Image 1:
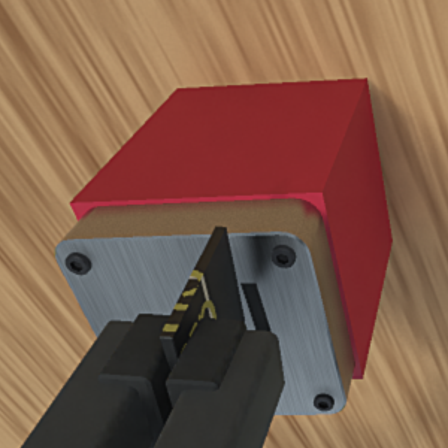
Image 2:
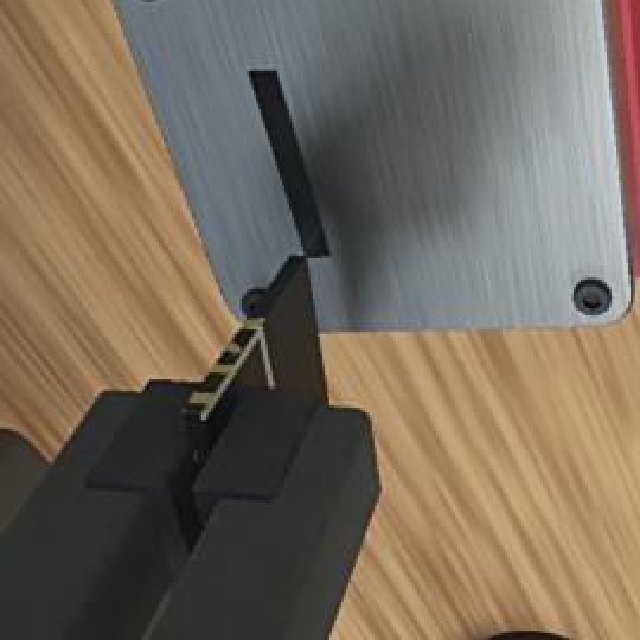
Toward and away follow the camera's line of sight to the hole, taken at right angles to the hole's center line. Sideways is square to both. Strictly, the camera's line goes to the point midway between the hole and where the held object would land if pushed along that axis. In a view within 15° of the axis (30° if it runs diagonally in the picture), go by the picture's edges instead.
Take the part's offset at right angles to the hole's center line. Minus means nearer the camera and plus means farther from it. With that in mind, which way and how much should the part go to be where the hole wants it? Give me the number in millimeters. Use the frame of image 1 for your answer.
+17.1 mm

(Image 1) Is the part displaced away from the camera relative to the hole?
No

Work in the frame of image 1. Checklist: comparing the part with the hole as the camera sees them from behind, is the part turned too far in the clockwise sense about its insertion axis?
Yes

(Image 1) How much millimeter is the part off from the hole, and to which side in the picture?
10.3 mm to the left

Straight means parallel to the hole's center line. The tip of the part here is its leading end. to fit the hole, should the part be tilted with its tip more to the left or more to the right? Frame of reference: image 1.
right

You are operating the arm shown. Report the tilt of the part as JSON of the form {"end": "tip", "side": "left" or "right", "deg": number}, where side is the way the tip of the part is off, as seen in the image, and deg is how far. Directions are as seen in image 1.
{"end": "tip", "side": "left", "deg": 2.0}
